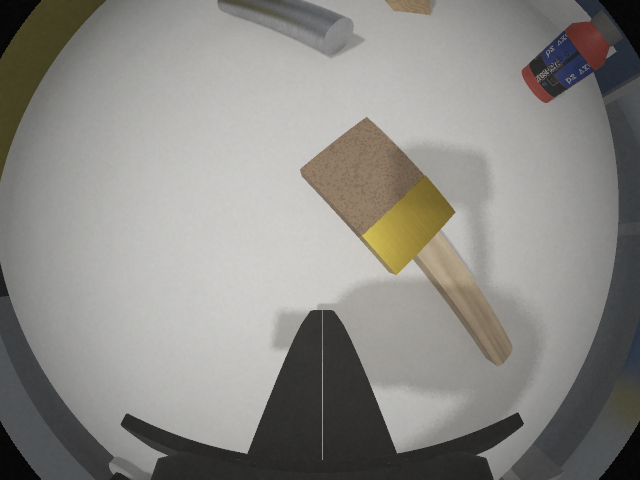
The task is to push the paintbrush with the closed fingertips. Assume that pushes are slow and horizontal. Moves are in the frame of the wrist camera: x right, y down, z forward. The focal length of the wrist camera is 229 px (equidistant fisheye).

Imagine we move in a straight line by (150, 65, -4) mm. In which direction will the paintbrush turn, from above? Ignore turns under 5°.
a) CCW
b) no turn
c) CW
b

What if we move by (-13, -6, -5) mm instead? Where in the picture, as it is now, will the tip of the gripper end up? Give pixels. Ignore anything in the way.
(296, 305)

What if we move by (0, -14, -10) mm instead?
(322, 292)
